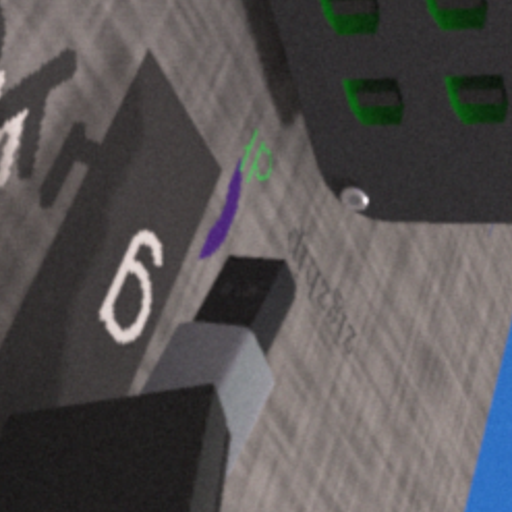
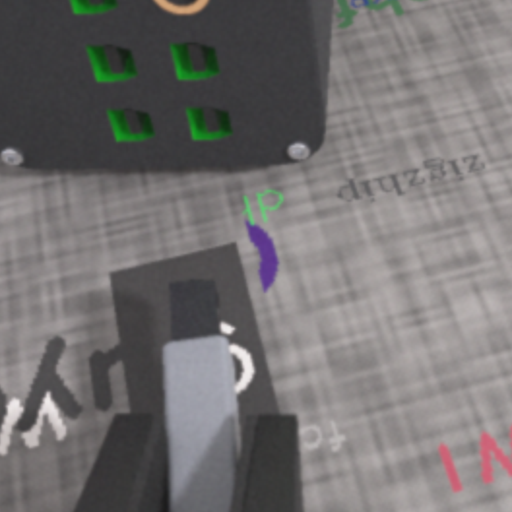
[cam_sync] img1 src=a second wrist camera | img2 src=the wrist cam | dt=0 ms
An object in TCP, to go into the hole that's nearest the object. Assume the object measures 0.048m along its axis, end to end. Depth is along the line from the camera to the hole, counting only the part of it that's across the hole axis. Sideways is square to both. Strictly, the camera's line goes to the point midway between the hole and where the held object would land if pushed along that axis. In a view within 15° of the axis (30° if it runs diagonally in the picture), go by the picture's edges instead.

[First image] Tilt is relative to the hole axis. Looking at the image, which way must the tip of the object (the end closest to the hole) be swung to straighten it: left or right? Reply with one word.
right
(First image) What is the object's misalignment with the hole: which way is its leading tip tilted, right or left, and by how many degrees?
Left, 5 degrees
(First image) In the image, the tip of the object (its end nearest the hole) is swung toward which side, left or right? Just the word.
left
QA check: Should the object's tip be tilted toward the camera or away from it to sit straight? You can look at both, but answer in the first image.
The tip should be tilted 9° away from the camera.
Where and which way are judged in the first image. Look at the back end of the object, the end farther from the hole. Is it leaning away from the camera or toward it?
Away
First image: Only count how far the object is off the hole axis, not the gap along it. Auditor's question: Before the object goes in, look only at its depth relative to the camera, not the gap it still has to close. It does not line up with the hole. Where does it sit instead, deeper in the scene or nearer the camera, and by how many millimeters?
Deeper in the scene, 1.7 mm
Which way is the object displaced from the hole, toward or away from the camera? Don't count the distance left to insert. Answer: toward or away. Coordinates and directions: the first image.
away
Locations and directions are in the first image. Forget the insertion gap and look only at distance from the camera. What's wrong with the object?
Too far from the camera.
